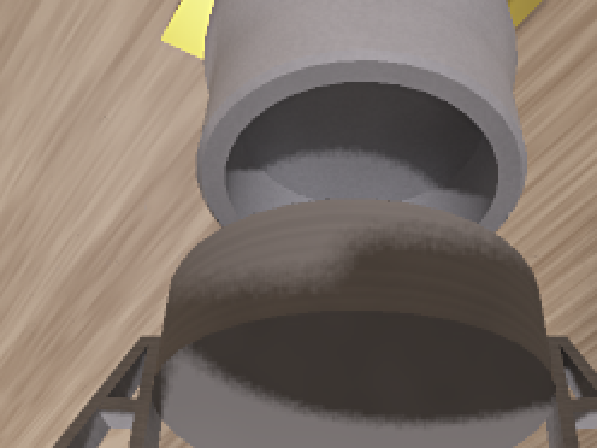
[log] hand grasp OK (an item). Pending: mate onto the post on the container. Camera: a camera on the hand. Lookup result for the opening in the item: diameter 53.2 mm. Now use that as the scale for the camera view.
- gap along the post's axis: 17.2 mm
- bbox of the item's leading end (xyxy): [168, 197, 537, 400]
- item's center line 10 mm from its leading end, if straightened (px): [353, 377]
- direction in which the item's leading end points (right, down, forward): [0.00, -0.76, 0.65]
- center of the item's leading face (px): [353, 320]
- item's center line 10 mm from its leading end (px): [353, 377]
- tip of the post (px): [361, 188]
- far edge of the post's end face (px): [361, 280]

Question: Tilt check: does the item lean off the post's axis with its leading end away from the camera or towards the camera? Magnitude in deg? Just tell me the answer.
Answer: 0°
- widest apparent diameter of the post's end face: 319 px
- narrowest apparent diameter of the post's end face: 219 px

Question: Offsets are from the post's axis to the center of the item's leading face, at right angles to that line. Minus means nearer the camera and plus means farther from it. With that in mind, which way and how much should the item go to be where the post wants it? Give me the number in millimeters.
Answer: -11.2 mm

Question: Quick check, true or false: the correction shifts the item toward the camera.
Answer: True
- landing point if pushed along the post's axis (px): [353, 233]
